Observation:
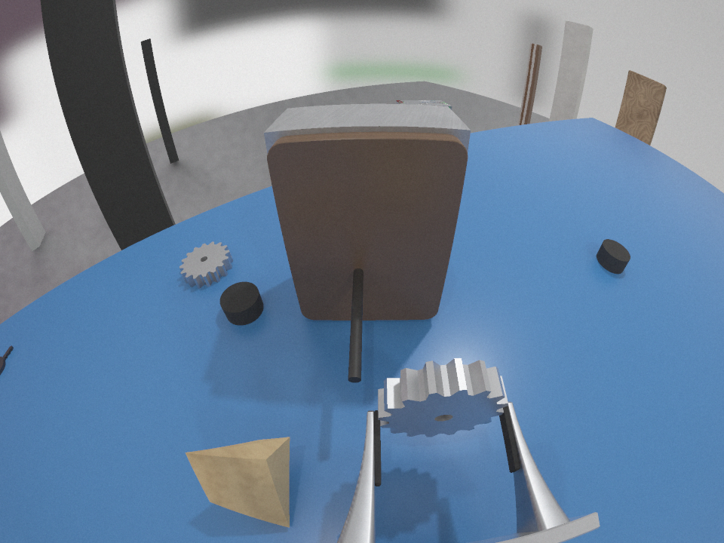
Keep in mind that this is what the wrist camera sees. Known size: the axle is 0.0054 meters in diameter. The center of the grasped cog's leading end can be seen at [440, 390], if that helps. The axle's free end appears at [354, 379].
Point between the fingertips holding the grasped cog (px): [442, 410]
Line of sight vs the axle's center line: 62.9°
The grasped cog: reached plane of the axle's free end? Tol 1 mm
No
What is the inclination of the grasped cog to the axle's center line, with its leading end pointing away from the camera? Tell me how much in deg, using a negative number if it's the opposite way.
+0.2
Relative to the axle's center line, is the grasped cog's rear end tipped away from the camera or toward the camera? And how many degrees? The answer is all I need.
Toward, 0.2°
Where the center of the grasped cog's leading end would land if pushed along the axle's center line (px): [437, 365]
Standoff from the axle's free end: 11 mm
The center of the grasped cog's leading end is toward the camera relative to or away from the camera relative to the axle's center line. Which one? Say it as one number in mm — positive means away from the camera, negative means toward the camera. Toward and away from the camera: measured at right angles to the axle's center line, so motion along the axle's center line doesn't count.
-8
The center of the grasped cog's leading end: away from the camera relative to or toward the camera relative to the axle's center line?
Toward
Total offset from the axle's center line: 34 mm
